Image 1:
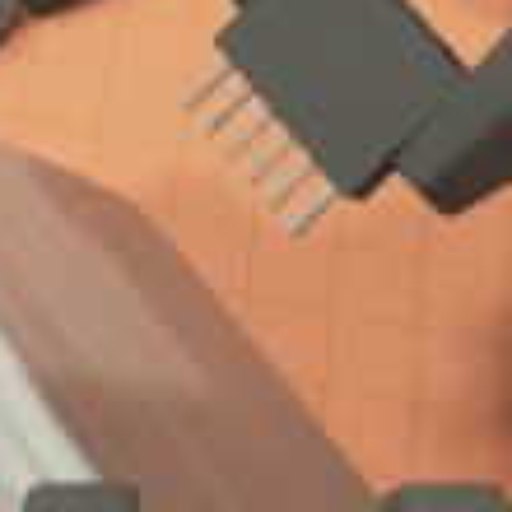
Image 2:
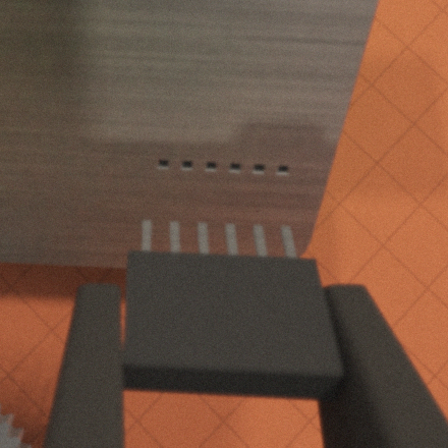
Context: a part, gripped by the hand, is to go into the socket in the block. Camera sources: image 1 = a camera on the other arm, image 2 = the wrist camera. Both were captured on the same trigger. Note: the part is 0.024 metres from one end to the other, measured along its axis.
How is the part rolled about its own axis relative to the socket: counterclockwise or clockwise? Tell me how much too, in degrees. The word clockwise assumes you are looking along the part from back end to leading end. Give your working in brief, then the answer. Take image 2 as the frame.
Across its leading end, its midline runs from [142, 223] to [289, 229]
Matched to the socket, that would run from [142, 221] to [289, 232]
So it's rolled about 2° counterclockwise
So: 2° counterclockwise
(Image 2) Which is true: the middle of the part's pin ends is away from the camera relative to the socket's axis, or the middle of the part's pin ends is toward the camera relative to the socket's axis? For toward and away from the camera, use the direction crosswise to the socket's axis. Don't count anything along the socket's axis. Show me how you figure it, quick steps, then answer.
Image 2: leading end at [215, 226], socket at [223, 167]
Image 1: leading end at [235, 170], socket at [128, 263]
Let g be the gap along the axis, d the offset away from image 2's camera, and s the offset to the right in image 2
s ≈ -2.0 mm
In image 2 it looks 7.3 mm out along the axis: 0.68 g + 0.73 d + 0.01 s = 7.3
In image 1 it looks 14.4 mm out along the axis: 0.98 g + 0.22 d + 0.05 s = 14.4
Solving: g = 15.9 mm, d = -4.7 mm
So: Toward
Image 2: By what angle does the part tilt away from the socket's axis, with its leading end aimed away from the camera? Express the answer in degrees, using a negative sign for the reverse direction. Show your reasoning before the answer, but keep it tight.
Leading end at [215, 226]
20 mm back along its center line: [227, 351]
If it were straight, that would be at [231, 364]
The difference has a component of 12.6 px toward the camera
At about 5.63 px/mm, that's 12.6 / 5.63 = 2.2 mm
Its back end leans asin(2.2 / 20) = 6° that way, so its leading end points away from the camera
So: 6
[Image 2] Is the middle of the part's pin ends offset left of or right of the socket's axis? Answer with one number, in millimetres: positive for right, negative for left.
-2.0
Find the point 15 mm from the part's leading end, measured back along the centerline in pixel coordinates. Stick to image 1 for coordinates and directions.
[338, 66]
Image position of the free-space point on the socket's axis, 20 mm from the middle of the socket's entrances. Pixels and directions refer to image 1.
[263, 131]
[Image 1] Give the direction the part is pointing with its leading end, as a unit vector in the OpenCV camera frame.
[-0.64, 0.71, 0.28]
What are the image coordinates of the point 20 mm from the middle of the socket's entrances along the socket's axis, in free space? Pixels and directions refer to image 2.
[237, 275]
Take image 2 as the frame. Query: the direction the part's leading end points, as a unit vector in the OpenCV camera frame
[0.06, -0.51, 0.86]
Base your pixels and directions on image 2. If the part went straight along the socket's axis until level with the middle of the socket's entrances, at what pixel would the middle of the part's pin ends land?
[206, 144]
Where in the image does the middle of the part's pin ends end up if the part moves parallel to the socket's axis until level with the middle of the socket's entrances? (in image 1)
[126, 277]
